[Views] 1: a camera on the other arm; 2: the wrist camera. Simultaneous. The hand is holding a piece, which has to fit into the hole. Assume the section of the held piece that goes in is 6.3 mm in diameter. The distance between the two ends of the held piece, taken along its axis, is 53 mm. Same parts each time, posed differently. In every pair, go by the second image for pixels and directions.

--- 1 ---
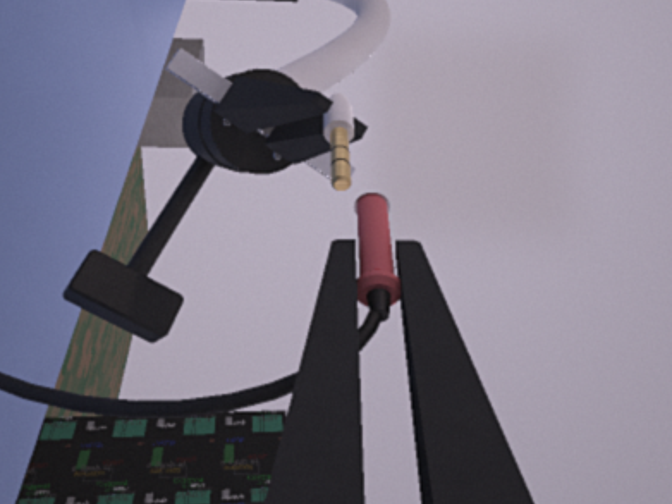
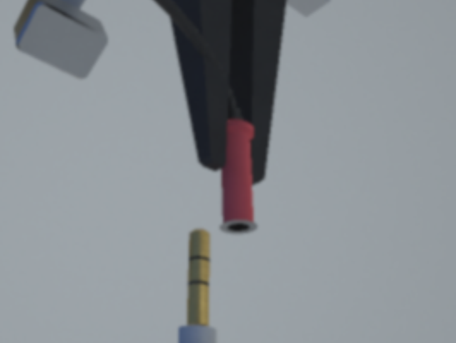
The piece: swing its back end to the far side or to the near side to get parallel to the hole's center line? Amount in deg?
0°
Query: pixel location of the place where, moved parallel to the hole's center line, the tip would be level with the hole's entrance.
x=199, y=225

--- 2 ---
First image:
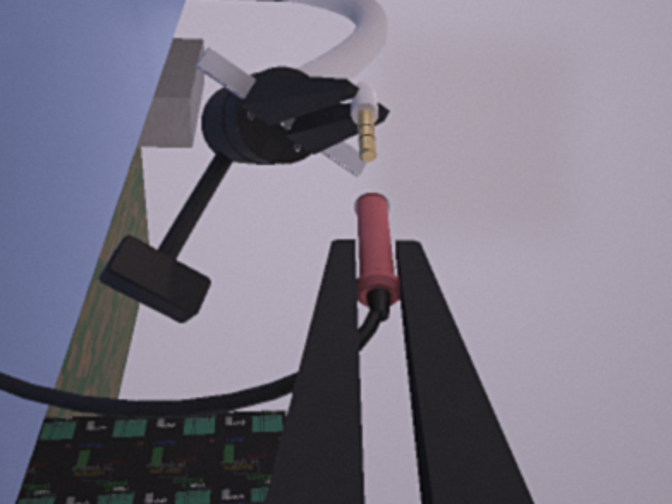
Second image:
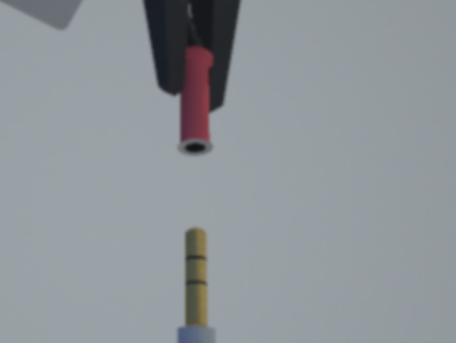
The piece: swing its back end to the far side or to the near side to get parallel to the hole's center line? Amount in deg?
0°
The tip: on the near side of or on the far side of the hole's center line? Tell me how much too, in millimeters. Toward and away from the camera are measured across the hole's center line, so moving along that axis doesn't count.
0.0 mm
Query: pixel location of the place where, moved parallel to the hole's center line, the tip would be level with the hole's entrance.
x=194, y=147
